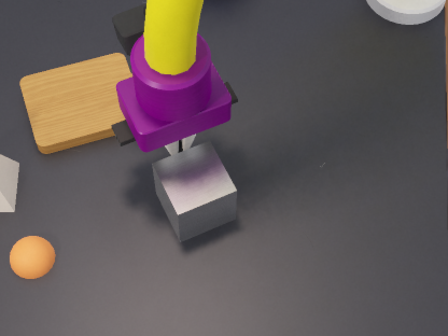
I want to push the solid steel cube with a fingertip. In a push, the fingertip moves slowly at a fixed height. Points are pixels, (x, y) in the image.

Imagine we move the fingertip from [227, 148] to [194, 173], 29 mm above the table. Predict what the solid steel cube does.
It slides, and turns counterclockwise by about 25° (seen from above).

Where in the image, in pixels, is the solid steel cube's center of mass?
[194, 192]
